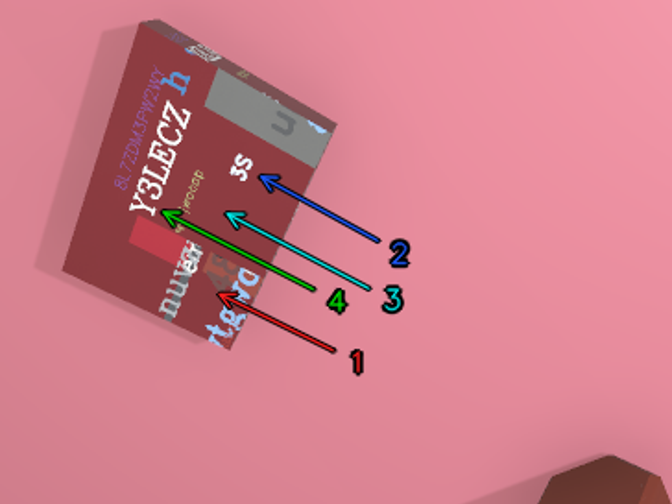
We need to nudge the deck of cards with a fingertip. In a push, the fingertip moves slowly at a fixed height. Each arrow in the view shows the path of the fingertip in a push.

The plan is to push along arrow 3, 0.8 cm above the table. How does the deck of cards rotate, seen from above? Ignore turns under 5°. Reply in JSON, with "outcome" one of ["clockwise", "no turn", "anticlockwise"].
{"outcome": "no turn"}
